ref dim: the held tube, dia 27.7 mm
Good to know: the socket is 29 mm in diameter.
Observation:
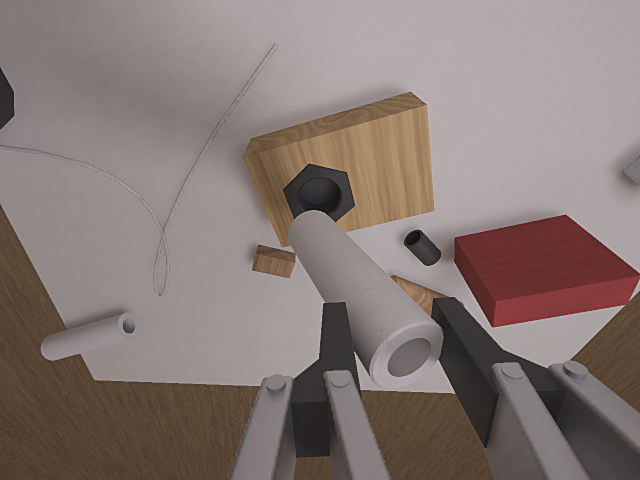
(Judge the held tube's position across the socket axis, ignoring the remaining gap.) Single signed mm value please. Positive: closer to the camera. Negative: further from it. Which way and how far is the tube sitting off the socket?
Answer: 1

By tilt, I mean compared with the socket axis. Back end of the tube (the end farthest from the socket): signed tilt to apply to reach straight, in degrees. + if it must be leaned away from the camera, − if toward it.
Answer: 9°

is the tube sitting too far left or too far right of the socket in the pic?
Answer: too far left

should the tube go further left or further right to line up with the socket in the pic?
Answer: further right

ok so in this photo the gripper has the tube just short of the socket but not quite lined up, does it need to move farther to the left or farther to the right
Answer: farther to the right

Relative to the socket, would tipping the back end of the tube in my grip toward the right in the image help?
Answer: No

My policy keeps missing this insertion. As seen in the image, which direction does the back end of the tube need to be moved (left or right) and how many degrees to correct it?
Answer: Left, 19 degrees
